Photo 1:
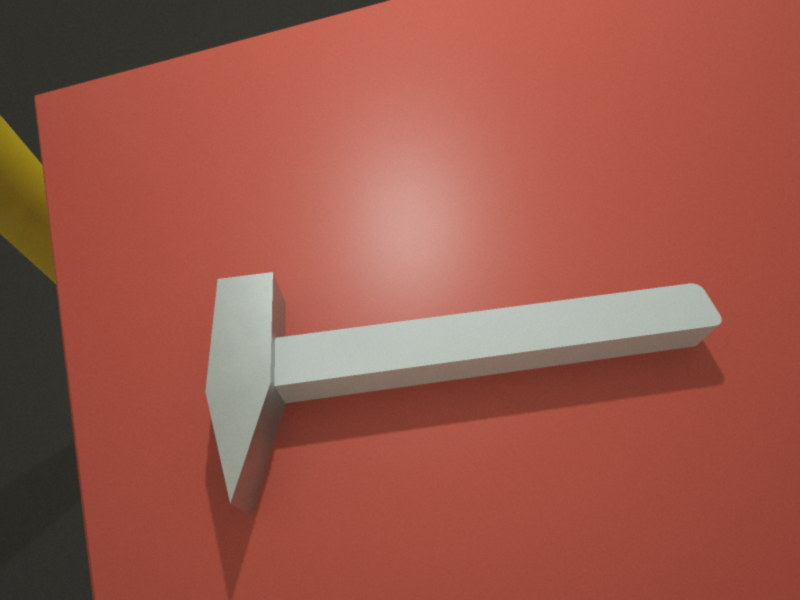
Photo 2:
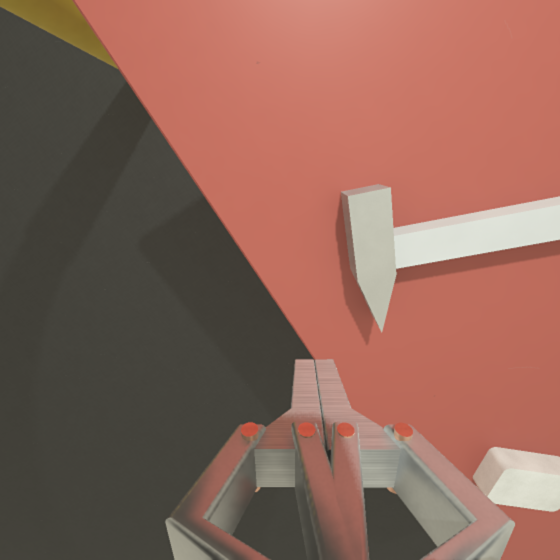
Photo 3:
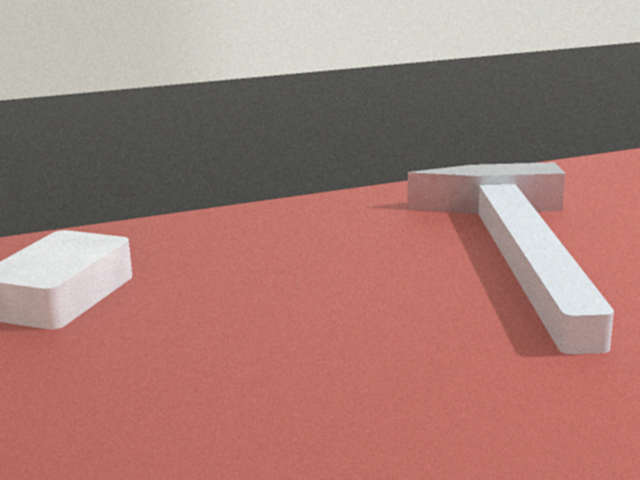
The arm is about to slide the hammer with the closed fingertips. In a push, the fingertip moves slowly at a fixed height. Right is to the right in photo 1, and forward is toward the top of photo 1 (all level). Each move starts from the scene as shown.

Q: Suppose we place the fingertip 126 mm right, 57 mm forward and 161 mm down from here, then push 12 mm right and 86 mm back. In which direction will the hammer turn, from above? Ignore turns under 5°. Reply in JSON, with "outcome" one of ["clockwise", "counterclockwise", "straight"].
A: {"outcome": "clockwise"}

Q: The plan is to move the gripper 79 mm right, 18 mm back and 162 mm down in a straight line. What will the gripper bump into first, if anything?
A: The hammer

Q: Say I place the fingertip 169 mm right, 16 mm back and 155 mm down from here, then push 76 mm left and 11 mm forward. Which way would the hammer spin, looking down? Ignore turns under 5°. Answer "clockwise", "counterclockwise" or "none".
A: counterclockwise

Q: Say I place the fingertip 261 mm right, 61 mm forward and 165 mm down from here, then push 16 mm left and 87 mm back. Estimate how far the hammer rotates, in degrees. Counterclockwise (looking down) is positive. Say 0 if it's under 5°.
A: -22

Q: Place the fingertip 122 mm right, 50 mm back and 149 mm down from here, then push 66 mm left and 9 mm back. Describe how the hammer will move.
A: It slides, and turns clockwise by about 20° (seen from above).

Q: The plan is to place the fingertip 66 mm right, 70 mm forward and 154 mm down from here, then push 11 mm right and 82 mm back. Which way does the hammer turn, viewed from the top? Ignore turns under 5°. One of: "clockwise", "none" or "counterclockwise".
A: none

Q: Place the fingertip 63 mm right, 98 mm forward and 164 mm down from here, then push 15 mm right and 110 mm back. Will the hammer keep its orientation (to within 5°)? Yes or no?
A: Yes

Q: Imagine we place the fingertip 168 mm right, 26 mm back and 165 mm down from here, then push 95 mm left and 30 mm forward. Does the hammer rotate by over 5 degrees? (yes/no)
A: yes

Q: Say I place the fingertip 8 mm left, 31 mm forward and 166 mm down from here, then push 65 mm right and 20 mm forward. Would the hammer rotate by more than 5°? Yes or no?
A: Yes

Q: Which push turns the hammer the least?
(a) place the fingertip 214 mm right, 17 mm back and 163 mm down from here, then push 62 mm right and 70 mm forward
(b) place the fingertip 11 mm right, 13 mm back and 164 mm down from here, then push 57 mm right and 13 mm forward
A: (b)
